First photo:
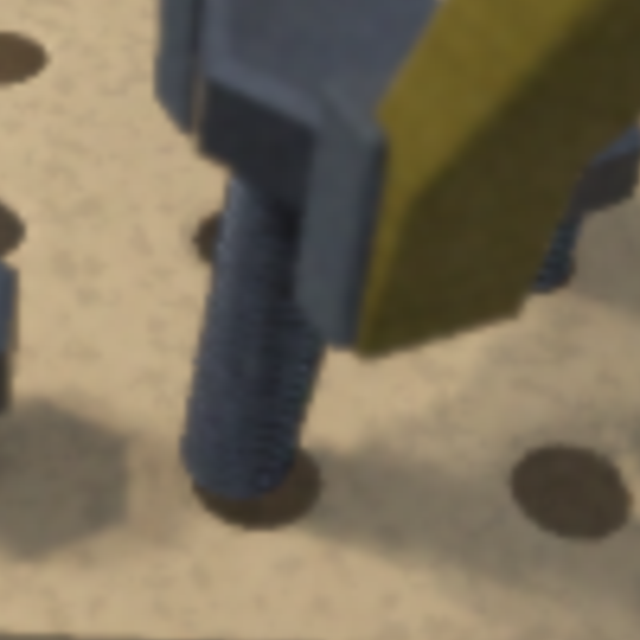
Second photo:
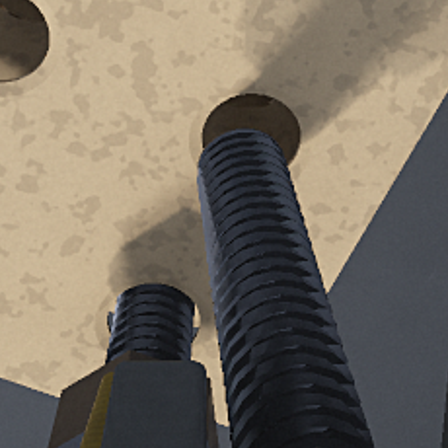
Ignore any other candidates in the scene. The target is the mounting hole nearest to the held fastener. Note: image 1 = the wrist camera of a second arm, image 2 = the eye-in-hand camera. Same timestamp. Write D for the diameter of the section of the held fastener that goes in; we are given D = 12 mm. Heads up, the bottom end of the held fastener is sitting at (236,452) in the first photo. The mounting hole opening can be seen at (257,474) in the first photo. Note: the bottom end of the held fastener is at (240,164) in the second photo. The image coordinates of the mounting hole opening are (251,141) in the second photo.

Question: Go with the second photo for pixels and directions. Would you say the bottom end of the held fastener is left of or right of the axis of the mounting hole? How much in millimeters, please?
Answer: left, 1.6 mm
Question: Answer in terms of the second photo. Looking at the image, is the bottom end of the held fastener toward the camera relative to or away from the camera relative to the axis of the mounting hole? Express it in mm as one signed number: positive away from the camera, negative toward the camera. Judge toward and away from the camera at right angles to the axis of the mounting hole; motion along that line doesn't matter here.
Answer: 1.8
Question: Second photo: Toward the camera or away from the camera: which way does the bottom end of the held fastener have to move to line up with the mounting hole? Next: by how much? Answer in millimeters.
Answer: toward, 1.8 mm
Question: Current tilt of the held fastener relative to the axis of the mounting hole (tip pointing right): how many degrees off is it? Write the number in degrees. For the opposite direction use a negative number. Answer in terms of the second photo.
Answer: -7
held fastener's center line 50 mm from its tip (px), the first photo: (324,84)
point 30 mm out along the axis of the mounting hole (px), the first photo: (287,254)
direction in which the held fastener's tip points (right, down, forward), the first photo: [-0.10, 0.59, 0.80]
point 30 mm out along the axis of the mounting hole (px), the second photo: (257,326)
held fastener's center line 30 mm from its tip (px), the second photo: (283,361)
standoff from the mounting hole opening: 2.5 mm
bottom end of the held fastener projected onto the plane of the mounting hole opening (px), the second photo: (240,153)
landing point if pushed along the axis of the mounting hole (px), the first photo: (234,468)
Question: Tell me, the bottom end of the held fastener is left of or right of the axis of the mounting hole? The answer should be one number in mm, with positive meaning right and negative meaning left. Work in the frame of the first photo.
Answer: -2.4
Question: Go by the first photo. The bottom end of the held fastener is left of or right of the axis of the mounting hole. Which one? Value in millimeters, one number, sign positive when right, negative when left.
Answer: -2.4
